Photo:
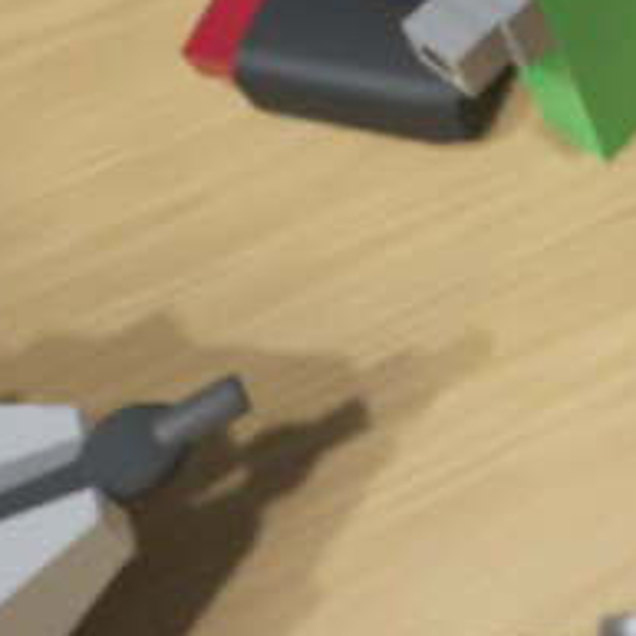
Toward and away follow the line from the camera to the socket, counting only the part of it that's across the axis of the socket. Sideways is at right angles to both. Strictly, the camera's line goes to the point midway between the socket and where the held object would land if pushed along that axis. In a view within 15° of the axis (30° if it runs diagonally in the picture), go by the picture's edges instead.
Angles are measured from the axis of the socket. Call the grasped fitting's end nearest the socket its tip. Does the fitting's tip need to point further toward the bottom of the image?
No
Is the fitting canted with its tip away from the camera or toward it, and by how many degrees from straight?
Tip toward the camera, 13°
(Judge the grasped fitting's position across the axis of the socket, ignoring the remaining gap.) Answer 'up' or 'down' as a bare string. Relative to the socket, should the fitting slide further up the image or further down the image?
up
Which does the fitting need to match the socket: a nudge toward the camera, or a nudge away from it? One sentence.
It needs a nudge toward the camera.
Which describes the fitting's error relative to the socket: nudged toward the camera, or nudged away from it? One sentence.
It's nudged away from the camera.
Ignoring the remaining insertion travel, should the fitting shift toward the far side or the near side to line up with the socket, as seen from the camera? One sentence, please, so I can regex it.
It should shift toward the near side.
